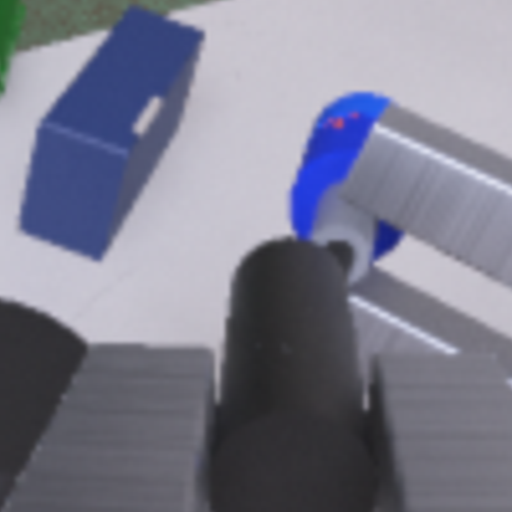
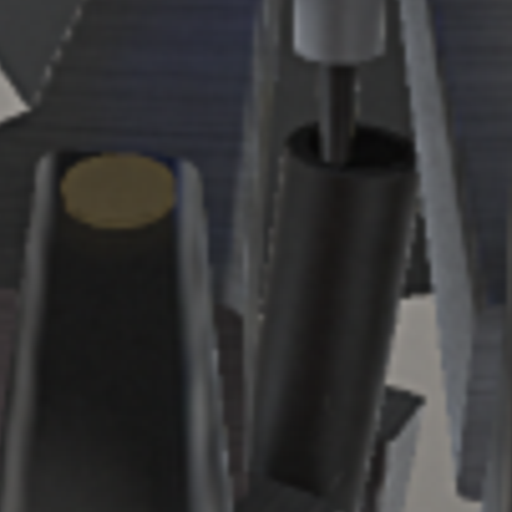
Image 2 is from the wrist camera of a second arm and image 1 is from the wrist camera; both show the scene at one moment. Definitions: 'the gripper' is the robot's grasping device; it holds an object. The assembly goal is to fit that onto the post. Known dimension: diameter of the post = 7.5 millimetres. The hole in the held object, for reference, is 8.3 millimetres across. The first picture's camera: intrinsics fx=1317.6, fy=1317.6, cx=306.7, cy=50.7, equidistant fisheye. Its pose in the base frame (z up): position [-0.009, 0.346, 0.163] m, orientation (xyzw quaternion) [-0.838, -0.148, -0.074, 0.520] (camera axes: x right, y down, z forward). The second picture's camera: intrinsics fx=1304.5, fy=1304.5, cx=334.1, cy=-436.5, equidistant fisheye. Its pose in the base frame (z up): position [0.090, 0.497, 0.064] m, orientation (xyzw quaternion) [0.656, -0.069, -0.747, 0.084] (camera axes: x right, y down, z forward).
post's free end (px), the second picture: (336, 157)
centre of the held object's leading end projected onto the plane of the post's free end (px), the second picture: (356, 137)

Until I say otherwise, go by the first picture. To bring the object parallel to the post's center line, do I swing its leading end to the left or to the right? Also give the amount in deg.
right, 5.7°

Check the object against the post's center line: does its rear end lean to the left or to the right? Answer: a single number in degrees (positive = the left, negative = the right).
-5.7
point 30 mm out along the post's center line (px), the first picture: (297, 436)
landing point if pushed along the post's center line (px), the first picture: (290, 288)
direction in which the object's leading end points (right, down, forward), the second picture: [0.13, -0.99, 0.04]
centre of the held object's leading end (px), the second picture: (356, 147)
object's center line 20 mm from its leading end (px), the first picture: (290, 366)
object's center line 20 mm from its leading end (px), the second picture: (323, 348)
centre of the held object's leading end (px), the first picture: (289, 292)
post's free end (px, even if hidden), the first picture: (330, 291)

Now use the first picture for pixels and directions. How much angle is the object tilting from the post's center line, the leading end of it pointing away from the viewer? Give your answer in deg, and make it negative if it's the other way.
5.7

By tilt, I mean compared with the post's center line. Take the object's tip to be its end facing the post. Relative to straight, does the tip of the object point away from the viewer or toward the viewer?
away
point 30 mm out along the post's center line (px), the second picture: (330, 441)
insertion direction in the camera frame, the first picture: [0.10, -0.21, 0.97]
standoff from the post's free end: 1 mm
